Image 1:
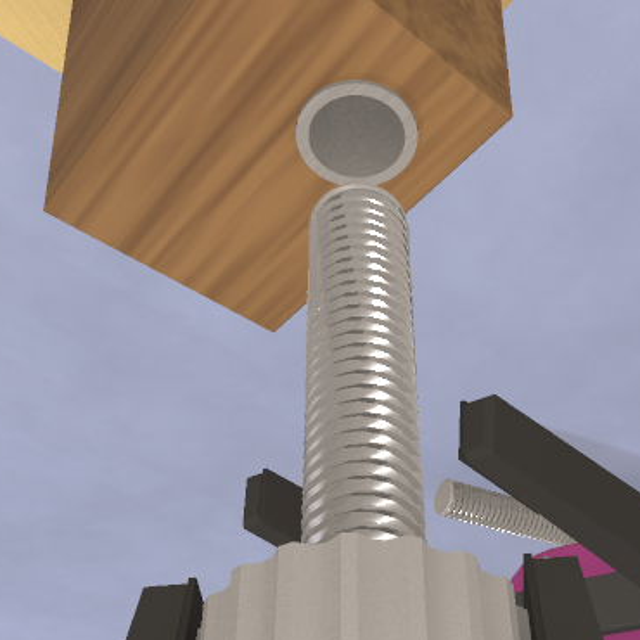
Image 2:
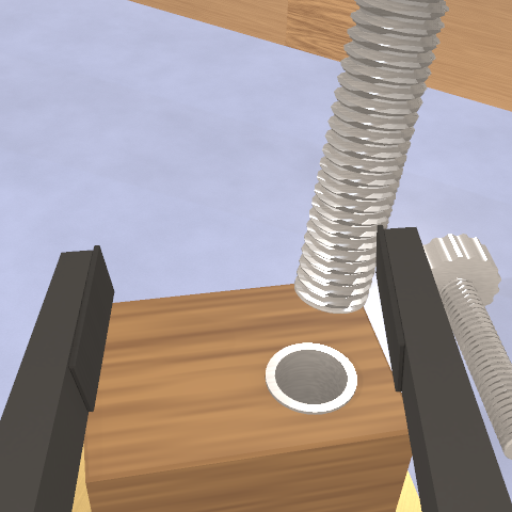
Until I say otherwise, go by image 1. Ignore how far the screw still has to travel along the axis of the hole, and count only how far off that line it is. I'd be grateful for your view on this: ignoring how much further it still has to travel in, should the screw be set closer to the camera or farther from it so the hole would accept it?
farther
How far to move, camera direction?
4.0 mm away from the camera.
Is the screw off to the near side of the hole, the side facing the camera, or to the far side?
near
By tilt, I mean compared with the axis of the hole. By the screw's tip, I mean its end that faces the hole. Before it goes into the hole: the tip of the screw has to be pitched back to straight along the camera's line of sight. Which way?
Toward the lens
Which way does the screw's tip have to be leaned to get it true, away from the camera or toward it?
Toward
